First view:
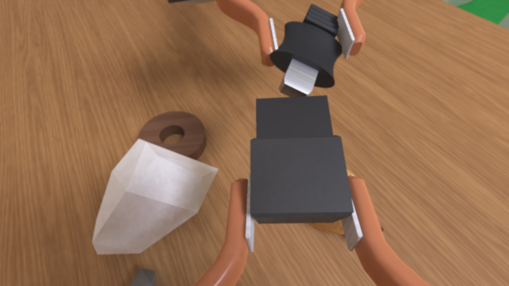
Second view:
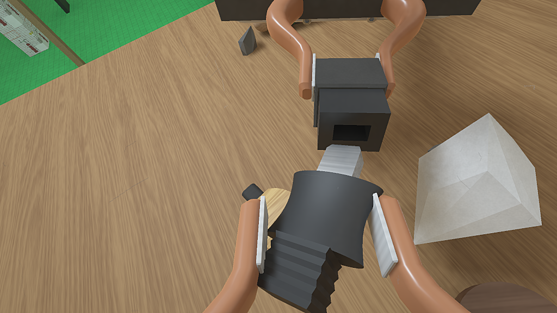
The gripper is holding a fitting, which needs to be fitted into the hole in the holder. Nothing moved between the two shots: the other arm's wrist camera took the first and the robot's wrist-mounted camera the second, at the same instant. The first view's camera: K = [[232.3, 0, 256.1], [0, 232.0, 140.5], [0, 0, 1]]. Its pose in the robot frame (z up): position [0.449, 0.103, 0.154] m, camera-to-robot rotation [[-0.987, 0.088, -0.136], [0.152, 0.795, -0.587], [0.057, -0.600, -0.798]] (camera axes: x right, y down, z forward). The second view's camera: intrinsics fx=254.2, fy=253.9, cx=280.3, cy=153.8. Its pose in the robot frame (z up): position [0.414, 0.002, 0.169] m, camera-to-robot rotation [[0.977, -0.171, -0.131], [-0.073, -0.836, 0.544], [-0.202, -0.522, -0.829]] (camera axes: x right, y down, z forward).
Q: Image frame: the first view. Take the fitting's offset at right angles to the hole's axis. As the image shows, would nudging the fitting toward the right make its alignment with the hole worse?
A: Yes
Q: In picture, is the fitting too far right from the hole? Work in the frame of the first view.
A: Yes
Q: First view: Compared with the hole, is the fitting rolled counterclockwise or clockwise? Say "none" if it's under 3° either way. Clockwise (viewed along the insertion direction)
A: Counterclockwise
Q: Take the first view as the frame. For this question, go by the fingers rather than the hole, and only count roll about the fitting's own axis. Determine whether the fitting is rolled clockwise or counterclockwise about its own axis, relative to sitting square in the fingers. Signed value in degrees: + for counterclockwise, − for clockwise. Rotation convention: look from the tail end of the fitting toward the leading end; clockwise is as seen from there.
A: +21
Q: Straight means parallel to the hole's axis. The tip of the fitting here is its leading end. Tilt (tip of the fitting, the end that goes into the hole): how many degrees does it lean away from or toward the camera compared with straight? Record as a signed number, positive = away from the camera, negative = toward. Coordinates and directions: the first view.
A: -11°
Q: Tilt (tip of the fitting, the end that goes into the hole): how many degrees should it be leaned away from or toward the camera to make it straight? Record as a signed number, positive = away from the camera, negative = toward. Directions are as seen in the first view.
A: 11°
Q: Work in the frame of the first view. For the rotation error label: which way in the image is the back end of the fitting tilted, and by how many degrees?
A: Right, 19°
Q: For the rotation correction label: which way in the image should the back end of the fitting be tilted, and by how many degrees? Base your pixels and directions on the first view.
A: Left, 19°
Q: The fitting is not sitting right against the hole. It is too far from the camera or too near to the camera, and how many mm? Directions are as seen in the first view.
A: Too far from the camera, by 0.8 mm.
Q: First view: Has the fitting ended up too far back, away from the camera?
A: Yes
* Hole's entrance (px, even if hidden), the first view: [289, 111]
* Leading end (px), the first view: [293, 93]
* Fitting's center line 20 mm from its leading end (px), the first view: [306, 57]
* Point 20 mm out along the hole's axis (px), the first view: [286, 64]
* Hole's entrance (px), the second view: [351, 133]
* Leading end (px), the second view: [346, 150]
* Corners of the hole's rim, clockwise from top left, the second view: [334, 124], [371, 125], [367, 141], [332, 140]
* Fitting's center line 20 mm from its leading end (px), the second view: [325, 205]
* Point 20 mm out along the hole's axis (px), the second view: [357, 181]
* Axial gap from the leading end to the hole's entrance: 7.5 mm
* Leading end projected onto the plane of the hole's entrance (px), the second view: [345, 134]
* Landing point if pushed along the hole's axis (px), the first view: [295, 112]
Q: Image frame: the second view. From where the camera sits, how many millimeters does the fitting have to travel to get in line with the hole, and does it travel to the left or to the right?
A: 2.0 mm, to the right
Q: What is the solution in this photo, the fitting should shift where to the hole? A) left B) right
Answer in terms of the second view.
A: B
